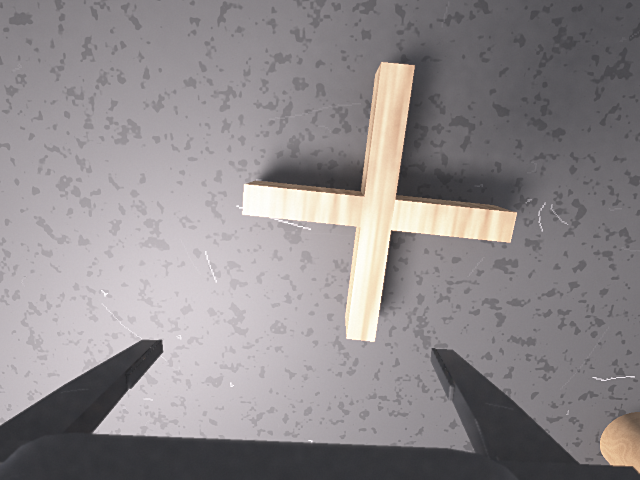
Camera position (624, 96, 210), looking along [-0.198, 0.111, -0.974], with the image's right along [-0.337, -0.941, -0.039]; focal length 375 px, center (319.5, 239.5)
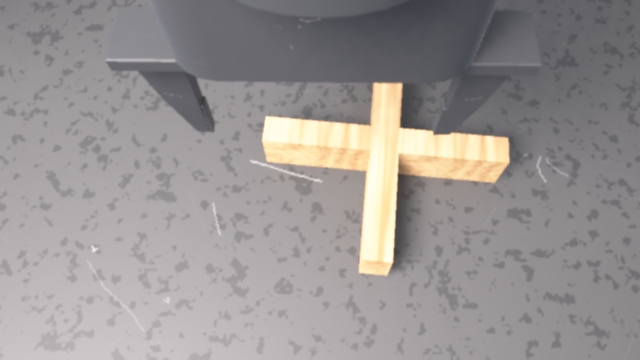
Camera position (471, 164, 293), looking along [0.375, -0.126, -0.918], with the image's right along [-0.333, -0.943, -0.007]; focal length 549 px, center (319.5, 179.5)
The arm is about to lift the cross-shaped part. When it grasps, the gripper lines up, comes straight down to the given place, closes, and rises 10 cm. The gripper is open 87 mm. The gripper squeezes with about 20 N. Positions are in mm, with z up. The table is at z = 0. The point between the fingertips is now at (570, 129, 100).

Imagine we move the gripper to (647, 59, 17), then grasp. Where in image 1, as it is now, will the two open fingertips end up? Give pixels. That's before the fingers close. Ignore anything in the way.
(301, 80) and (484, 81)

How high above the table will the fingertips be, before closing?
17 mm

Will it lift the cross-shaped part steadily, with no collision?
Yes.
